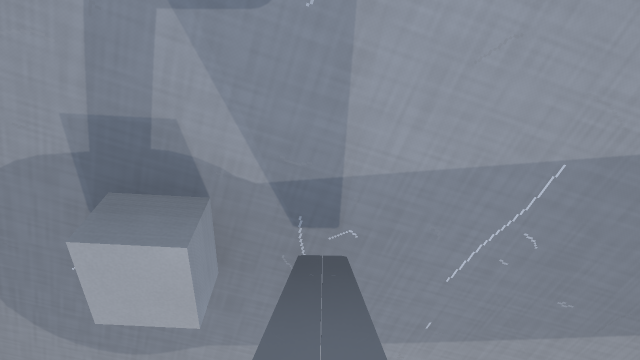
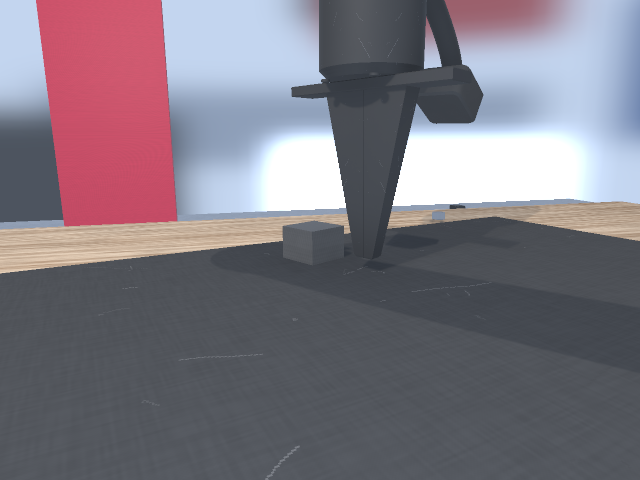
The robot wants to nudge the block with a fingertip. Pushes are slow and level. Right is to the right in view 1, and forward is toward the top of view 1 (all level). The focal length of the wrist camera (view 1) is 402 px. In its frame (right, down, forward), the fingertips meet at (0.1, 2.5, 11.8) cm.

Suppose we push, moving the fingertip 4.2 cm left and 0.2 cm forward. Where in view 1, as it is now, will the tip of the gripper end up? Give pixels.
(177, 256)

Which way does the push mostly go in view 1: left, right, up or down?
left

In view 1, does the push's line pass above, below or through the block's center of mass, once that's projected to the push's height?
Through it

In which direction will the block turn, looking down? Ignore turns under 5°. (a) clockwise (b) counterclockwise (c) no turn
c
